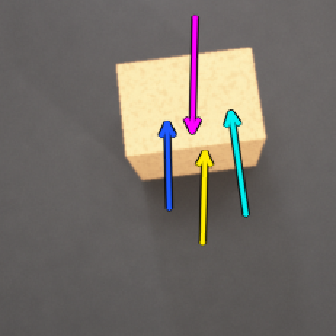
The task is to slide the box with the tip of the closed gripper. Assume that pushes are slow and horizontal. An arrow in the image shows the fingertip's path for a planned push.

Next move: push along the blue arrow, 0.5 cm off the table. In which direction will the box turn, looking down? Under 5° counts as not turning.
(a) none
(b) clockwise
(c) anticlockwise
b

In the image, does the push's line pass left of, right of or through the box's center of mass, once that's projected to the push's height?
Left of it

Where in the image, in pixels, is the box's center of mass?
(192, 119)

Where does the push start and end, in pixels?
From (169, 208) to (167, 123)
